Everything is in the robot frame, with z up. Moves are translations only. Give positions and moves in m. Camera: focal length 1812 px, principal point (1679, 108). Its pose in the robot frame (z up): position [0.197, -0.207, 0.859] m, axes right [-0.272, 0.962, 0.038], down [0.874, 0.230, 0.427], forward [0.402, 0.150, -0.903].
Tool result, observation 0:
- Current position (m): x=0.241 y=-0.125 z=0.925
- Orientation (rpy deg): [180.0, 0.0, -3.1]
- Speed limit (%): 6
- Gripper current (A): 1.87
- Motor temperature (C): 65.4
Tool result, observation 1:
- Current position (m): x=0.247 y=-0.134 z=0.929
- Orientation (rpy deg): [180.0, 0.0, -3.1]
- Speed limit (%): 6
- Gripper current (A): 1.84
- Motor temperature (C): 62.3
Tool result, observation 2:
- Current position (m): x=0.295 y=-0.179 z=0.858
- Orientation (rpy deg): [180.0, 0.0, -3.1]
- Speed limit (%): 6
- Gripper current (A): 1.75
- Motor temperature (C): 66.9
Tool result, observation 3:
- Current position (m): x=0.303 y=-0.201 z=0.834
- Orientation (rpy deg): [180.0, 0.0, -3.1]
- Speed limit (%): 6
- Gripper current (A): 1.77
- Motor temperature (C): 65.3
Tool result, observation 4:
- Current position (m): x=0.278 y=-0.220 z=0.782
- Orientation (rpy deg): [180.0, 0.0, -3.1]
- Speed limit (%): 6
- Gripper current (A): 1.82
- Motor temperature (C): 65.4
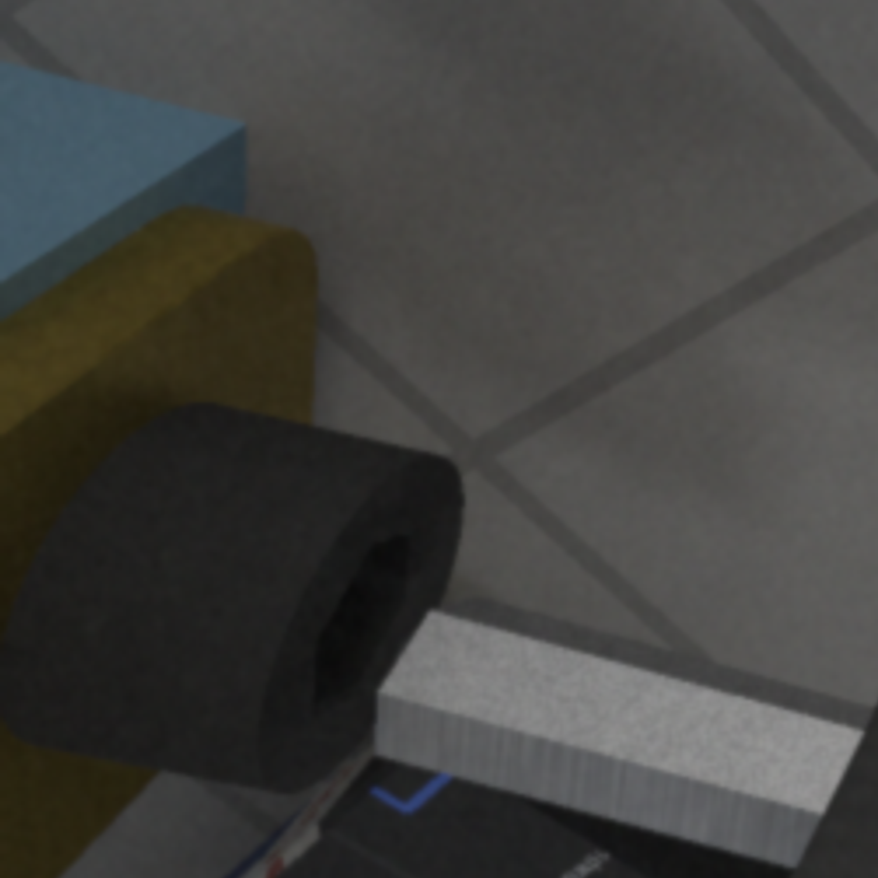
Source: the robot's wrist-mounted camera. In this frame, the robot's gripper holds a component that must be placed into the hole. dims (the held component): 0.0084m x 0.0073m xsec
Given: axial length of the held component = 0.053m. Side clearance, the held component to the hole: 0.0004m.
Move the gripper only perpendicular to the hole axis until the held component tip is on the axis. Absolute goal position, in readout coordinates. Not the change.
x=0.277 y=-0.220 z=0.780
